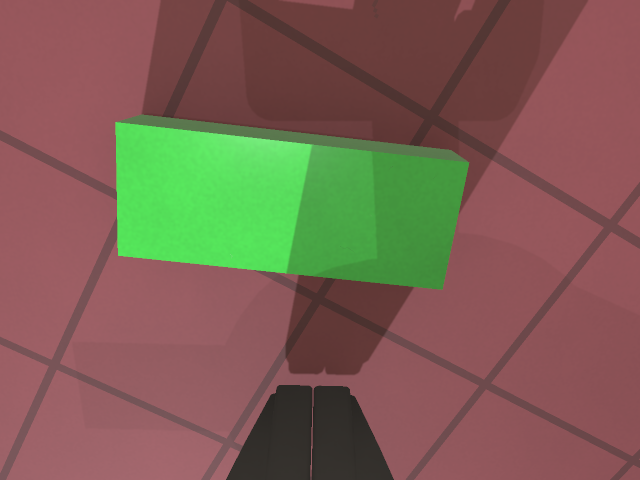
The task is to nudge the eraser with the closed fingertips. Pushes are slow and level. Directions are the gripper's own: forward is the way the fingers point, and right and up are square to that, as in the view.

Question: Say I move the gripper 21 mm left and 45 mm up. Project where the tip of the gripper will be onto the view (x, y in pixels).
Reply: (201, 185)

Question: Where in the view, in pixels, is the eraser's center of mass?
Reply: (290, 201)

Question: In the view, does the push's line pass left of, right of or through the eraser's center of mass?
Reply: Left of it

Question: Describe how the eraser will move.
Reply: It slides, and turns clockwise by about 25° (seen from above).
